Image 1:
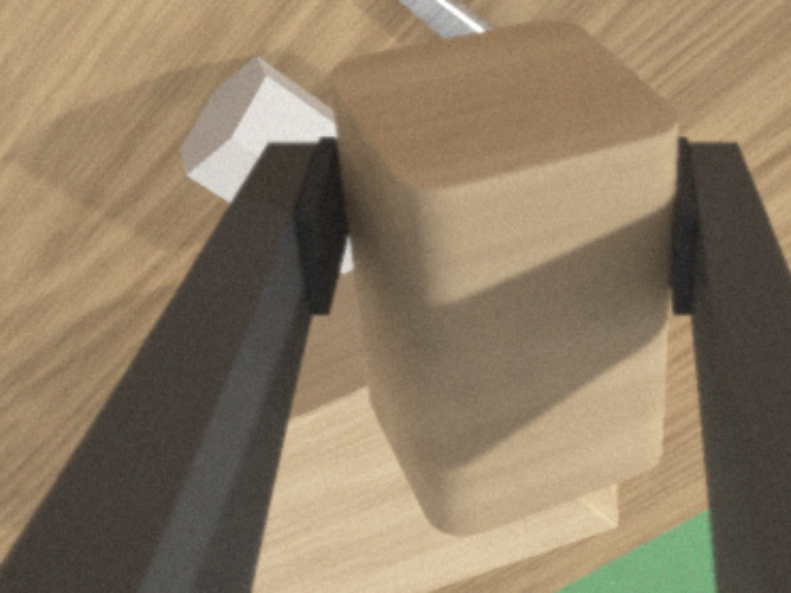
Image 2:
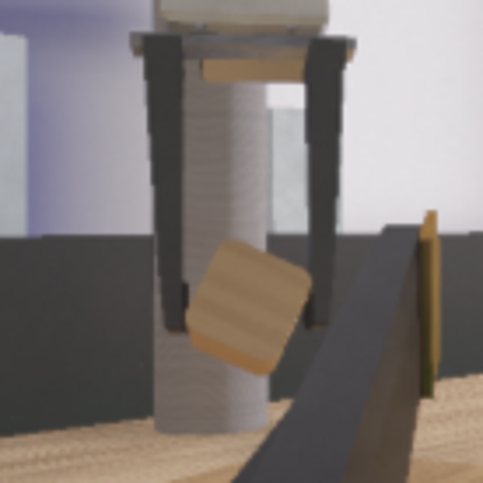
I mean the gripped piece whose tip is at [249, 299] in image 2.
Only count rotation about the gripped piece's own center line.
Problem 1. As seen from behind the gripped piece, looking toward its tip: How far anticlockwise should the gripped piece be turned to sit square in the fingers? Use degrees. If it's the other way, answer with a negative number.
-26
